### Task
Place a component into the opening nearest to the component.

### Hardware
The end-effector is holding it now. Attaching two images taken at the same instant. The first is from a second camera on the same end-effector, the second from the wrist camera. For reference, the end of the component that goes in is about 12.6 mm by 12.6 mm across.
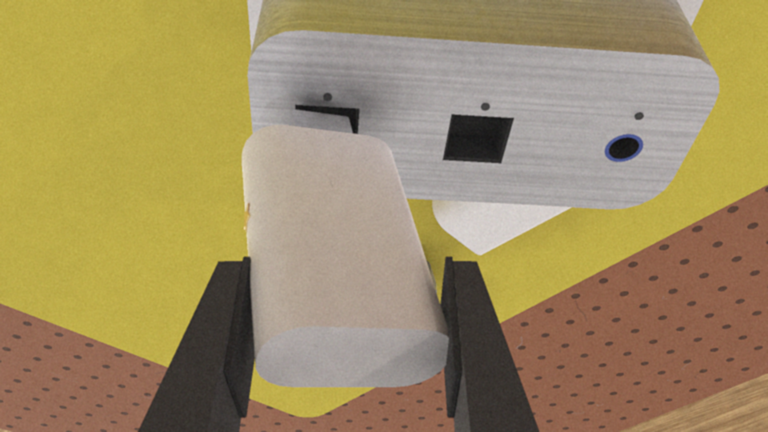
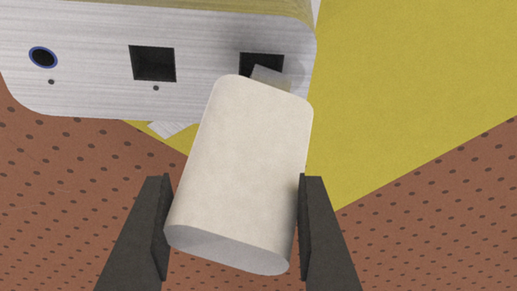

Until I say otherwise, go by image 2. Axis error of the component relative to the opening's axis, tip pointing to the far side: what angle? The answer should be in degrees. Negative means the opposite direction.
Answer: -4
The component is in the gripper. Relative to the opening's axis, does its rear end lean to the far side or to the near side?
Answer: far side
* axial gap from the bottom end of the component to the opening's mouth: 3.6 mm
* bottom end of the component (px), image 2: [268, 82]
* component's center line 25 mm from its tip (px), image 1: [328, 210]
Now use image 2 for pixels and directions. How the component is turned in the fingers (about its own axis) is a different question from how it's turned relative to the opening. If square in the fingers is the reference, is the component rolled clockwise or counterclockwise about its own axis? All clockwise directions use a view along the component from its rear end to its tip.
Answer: clockwise
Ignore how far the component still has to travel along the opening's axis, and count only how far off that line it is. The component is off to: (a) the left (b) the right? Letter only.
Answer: b
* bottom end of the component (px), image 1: [314, 134]
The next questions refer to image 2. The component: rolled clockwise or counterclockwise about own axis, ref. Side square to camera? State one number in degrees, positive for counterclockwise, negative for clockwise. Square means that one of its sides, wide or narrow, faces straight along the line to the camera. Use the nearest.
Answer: -8
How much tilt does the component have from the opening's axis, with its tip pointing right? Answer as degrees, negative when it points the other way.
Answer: 11
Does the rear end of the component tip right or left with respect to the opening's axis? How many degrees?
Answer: 11° left
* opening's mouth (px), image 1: [327, 130]
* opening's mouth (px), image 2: [260, 70]
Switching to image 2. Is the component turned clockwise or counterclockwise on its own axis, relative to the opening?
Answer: clockwise
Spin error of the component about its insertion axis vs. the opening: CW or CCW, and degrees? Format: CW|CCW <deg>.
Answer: CW 13
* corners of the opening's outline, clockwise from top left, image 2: [241, 53], [282, 56], [277, 87], [239, 84]
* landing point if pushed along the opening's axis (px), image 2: [268, 75]
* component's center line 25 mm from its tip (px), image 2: [253, 141]
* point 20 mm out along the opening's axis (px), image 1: [321, 193]
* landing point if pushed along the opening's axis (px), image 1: [315, 124]
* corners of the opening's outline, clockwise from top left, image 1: [298, 107], [356, 110], [354, 153], [299, 150]
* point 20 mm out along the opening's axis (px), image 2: [260, 113]
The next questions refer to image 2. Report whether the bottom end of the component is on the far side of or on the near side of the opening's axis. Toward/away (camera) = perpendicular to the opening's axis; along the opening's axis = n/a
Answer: far side
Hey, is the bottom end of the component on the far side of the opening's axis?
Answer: yes
